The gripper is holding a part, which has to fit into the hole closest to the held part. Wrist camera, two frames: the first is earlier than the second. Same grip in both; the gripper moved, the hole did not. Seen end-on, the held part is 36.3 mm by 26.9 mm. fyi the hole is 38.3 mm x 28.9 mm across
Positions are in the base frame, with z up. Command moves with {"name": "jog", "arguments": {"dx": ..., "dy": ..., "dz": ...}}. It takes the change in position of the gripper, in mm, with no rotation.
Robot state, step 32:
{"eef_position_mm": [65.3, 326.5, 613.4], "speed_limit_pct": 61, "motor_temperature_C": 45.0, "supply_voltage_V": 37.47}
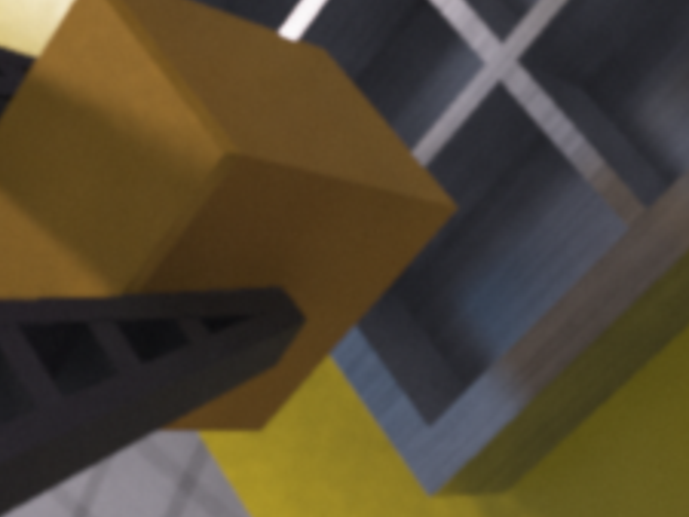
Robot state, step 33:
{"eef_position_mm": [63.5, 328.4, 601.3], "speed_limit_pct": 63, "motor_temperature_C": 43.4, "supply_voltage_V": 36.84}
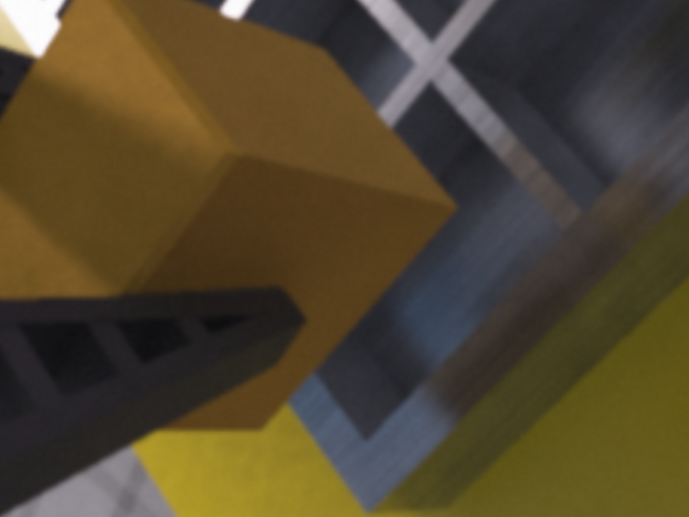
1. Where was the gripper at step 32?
[65.3, 326.5, 613.4]
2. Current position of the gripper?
[63.5, 328.4, 601.3]
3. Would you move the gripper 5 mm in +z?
{"name": "jog", "arguments": {"dx": 0.0, "dy": 0.0, "dz": 5.0}}
